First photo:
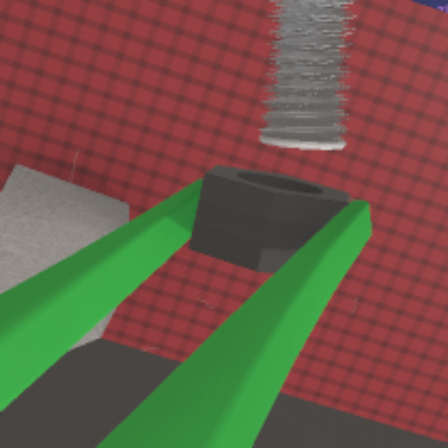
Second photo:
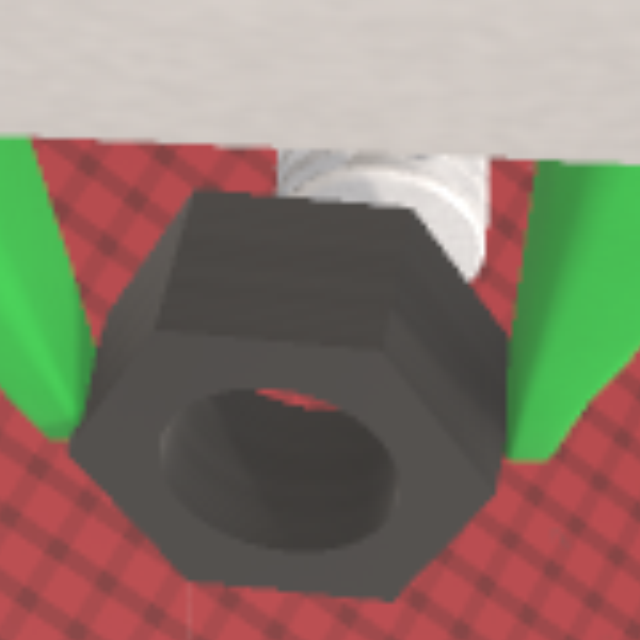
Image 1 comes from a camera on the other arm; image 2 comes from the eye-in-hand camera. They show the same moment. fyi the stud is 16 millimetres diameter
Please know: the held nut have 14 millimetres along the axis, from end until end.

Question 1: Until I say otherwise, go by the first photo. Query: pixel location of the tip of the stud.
(302, 144)

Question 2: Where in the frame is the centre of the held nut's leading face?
(280, 182)

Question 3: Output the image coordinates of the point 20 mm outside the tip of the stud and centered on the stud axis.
(294, 256)

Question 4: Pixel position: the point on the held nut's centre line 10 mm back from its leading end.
(268, 236)

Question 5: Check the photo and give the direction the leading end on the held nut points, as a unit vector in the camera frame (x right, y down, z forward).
[0.21, -0.98, 0.01]

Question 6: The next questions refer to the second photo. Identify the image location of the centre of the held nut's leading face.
(313, 329)

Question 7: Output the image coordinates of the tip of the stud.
(378, 248)

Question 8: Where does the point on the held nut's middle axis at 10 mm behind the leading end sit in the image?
(288, 433)

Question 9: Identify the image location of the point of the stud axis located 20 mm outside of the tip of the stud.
(366, 470)

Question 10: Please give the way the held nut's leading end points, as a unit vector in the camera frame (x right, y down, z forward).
[0.14, -0.78, 0.61]

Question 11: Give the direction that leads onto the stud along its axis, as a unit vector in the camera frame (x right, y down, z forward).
[0.03, -0.83, 0.55]

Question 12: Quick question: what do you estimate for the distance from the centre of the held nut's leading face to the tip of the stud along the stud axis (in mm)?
7.4

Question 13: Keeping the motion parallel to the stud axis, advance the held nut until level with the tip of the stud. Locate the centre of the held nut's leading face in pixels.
(318, 250)

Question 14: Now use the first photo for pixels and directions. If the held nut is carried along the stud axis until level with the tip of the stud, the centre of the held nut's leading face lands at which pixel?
(283, 142)

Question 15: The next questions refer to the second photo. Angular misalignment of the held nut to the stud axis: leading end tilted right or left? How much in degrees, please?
7° right

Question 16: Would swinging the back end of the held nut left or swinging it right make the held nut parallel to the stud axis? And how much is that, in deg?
7° right

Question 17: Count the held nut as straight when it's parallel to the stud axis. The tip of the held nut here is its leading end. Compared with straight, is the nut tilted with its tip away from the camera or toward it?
It's tilted with its tip away from the camera.

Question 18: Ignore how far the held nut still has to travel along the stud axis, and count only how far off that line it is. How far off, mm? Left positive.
4.3 mm

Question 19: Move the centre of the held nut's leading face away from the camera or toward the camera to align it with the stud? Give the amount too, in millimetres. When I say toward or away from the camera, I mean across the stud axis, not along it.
0.7 mm toward
